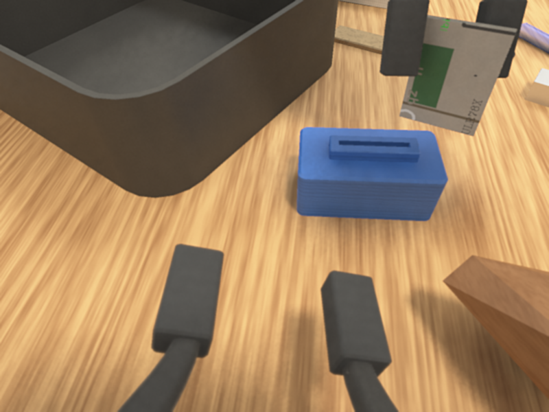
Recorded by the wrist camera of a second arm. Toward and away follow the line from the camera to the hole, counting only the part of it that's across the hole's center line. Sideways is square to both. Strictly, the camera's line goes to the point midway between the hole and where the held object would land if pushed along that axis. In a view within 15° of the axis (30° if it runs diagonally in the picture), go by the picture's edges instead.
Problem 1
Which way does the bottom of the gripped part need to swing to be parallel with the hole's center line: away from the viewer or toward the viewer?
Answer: Away
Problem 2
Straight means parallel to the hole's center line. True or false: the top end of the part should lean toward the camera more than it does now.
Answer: True
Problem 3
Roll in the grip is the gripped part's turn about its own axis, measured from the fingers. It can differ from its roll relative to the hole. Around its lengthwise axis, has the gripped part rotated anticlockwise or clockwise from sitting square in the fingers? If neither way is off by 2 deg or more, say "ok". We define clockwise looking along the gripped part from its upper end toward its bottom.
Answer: Clockwise
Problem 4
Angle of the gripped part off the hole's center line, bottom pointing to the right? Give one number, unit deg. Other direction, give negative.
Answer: 2
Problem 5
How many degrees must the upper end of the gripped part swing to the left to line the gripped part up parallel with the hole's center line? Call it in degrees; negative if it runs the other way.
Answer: -2
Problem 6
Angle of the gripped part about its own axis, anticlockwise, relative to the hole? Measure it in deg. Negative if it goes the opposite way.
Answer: -28
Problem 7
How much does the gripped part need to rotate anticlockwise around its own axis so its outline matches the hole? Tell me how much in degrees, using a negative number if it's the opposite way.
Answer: 28
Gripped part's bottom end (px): [435, 124]
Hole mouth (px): [374, 143]
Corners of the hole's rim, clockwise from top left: [338, 140], [409, 142], [410, 147], [338, 144]
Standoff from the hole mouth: 7.7 mm
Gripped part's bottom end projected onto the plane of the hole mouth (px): [428, 142]
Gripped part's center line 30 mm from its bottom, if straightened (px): [469, 35]
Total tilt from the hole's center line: 6 deg
